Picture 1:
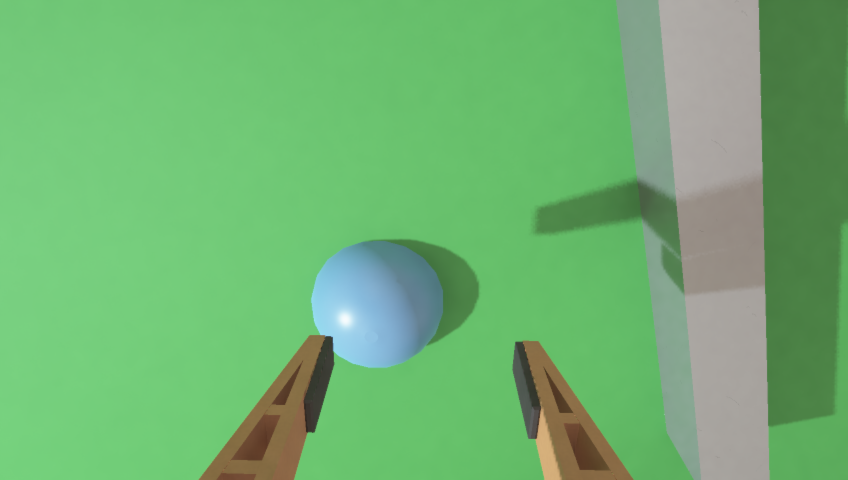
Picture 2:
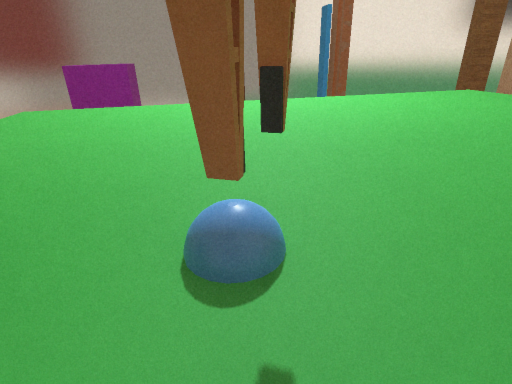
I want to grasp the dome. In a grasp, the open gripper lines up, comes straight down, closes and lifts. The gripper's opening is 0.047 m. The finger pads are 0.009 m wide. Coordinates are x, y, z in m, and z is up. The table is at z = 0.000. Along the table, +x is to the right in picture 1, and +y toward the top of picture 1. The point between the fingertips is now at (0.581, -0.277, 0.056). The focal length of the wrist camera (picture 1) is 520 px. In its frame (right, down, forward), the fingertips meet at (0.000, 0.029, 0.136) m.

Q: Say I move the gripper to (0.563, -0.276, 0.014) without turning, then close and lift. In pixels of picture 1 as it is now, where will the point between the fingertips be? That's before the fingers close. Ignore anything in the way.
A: (371, 277)

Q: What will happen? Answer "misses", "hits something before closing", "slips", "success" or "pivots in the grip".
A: slips

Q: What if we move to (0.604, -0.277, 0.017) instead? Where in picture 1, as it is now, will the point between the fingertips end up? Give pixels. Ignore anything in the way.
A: (494, 283)
